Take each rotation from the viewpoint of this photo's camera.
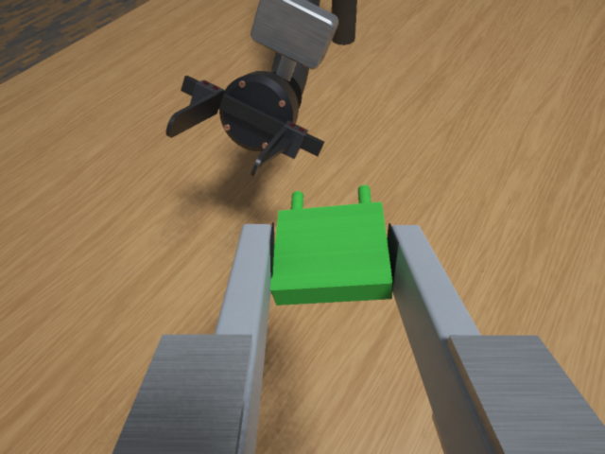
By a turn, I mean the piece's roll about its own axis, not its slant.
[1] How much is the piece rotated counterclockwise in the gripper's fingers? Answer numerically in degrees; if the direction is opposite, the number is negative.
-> 10
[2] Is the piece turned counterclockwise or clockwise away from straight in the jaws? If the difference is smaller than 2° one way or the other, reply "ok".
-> counterclockwise
